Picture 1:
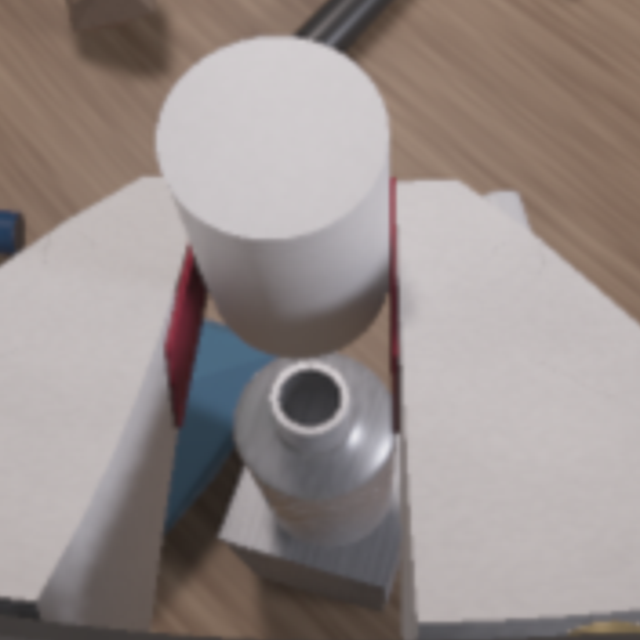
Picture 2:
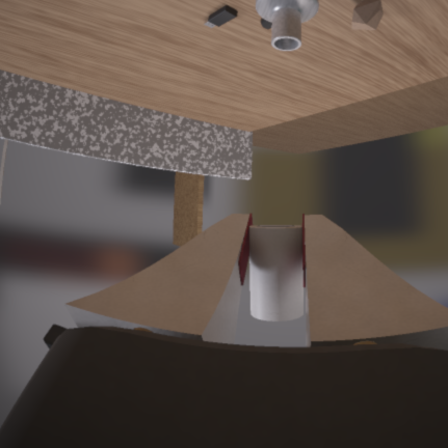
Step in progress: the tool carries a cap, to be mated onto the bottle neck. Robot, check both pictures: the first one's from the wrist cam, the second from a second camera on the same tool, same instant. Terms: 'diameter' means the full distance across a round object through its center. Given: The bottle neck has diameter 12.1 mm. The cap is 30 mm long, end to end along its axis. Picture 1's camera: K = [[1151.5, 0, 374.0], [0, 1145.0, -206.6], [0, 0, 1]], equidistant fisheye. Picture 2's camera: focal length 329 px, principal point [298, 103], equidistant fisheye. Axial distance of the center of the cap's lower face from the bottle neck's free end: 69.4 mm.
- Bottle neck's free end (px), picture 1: [309, 397]
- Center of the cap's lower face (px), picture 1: [299, 277]
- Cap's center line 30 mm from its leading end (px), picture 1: [272, 134]
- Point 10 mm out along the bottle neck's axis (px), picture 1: [306, 380]
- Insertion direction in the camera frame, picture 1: [0.00, 0.71, 0.71]
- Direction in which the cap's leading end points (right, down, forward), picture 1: [0.01, 0.71, 0.71]
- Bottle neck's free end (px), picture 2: [286, 44]
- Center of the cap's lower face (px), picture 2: [275, 226]
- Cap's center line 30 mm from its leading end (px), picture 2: [277, 312]
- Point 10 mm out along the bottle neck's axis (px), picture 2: [286, 66]
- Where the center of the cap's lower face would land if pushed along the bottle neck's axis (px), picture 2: [279, 36]
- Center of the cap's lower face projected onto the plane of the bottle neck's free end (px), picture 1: [326, 435]
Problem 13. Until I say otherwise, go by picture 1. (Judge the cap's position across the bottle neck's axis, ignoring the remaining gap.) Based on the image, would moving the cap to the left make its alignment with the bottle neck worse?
No
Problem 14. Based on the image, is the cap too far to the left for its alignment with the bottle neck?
No
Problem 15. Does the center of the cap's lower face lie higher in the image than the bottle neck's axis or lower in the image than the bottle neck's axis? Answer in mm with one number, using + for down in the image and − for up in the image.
+6.1
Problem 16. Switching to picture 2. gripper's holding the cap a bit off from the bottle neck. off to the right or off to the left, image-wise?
to the left
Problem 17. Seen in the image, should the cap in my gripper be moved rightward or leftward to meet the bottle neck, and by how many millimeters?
Rightward, 2.9 mm
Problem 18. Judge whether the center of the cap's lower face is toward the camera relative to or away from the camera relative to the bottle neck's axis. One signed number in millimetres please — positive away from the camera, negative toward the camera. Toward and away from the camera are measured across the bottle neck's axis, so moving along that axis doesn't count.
-6.0
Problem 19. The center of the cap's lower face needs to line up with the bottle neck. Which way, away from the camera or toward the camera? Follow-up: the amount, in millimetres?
Away, 6.0 mm
